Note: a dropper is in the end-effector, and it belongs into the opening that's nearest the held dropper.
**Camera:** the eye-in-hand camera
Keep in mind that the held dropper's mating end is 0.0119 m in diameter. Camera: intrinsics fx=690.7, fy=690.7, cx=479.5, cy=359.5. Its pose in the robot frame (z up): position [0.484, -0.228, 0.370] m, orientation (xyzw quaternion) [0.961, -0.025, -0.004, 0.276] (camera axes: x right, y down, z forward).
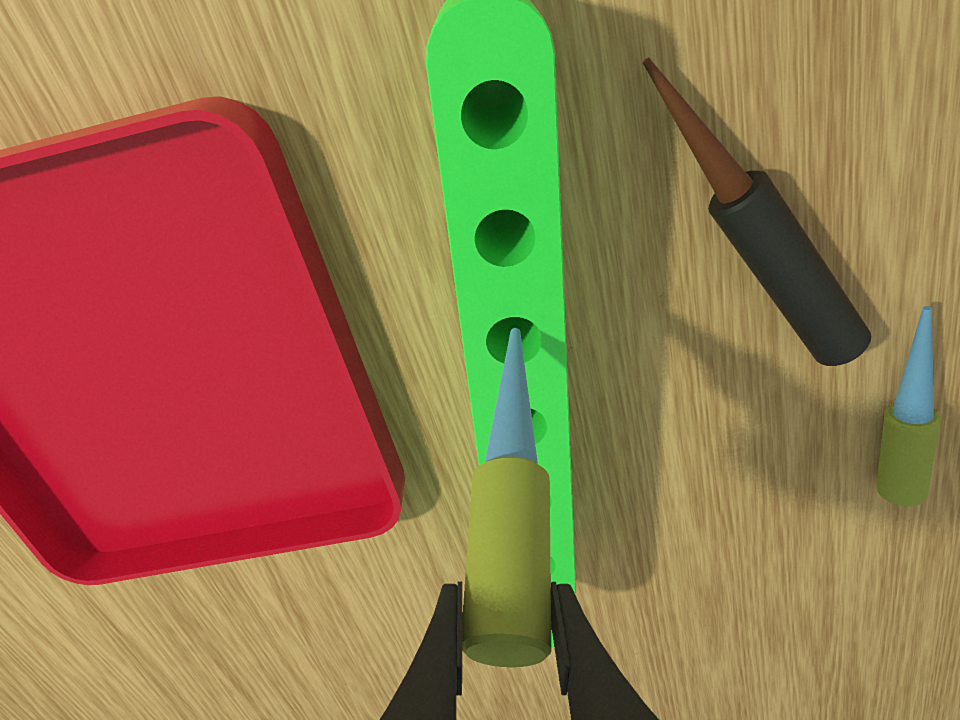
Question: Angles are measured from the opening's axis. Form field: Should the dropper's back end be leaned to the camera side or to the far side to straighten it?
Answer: The back end should be leaned 18° to the camera side.

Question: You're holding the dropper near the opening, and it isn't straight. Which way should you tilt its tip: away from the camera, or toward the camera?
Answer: away

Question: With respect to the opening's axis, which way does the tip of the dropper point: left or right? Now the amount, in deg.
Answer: 5° right

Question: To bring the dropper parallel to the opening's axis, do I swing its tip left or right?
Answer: Left

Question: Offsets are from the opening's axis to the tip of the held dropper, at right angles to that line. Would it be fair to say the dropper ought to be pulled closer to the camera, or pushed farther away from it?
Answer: pushed

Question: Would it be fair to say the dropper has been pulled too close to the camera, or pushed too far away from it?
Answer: pulled

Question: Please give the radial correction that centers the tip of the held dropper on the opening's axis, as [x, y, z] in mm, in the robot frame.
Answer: [-0.3, -4.9, 0.0]

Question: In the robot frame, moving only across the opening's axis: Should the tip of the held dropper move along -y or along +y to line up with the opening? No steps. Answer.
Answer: -y

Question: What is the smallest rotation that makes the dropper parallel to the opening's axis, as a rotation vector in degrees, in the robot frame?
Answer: [-18, 4, 0]
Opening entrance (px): (513, 341)
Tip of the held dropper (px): (515, 331)
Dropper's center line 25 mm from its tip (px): (512, 413)
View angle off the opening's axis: 31°
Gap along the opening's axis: 3.4 mm
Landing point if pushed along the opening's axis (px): (514, 324)
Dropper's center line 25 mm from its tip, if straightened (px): (521, 388)
